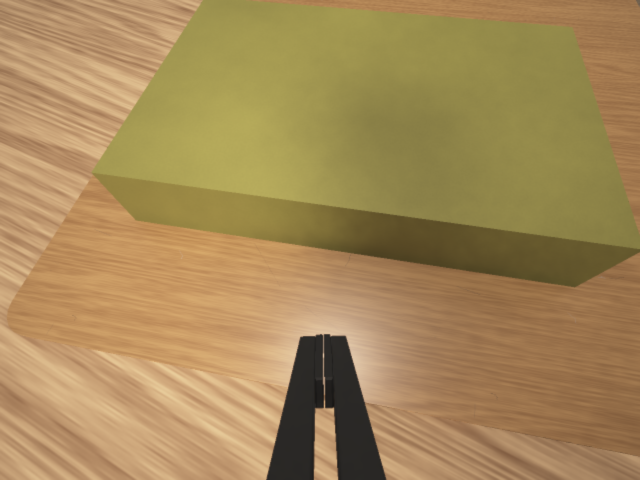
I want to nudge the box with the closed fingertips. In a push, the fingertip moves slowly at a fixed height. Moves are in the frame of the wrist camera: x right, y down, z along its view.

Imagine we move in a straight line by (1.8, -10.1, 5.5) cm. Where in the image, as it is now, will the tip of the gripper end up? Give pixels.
(358, 113)

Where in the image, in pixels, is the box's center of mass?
(362, 120)

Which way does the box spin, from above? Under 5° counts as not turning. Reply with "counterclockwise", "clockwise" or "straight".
straight

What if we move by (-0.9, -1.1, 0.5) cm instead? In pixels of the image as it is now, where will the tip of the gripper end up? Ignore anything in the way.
(297, 309)

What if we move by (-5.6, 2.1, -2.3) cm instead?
(120, 447)

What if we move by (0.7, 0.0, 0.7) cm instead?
(343, 340)

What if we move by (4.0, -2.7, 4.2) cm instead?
(406, 259)

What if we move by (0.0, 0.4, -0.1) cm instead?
(323, 357)

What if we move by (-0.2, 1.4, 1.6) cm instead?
(316, 369)

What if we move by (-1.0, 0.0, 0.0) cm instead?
(292, 346)
